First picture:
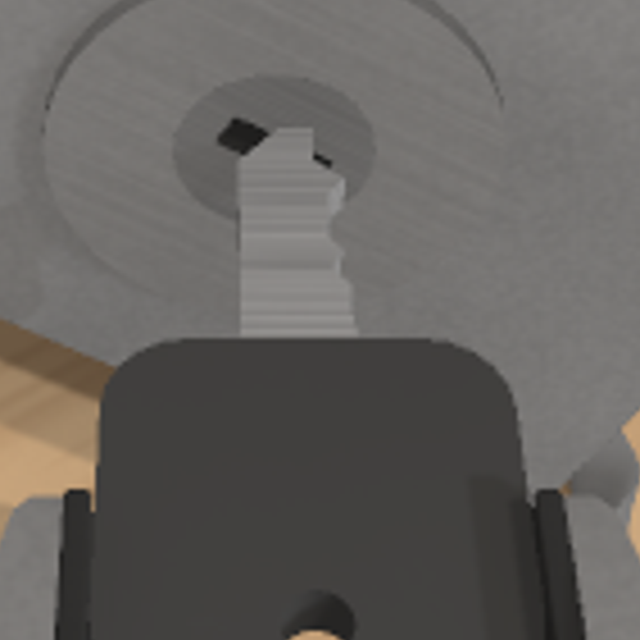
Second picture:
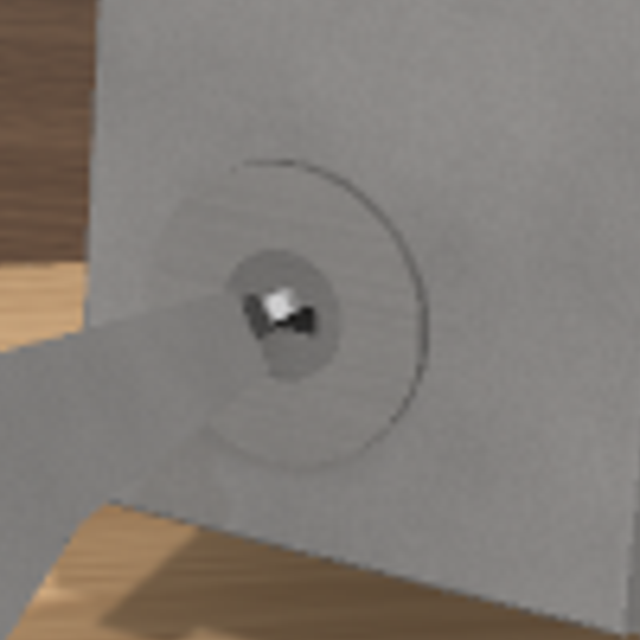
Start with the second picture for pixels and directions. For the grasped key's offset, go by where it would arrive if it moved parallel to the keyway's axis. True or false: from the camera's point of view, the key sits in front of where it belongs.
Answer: True
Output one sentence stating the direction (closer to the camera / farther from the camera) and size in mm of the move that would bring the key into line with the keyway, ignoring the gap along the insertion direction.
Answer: Move it 1.4 mm farther from the camera.
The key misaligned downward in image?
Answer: No
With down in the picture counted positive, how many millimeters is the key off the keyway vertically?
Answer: -1.0 mm
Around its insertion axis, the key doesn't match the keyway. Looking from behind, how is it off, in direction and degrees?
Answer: Counter-clockwise by 31.7°
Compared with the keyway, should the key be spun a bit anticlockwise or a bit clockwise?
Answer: clockwise
